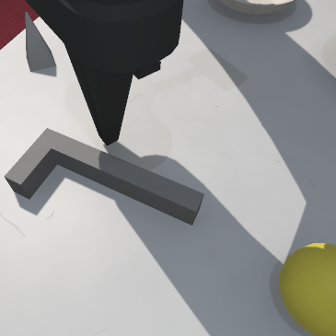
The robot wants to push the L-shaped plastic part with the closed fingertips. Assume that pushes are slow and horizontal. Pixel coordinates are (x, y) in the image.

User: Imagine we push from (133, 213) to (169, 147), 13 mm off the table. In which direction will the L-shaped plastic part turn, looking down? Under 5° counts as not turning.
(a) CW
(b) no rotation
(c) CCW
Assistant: c
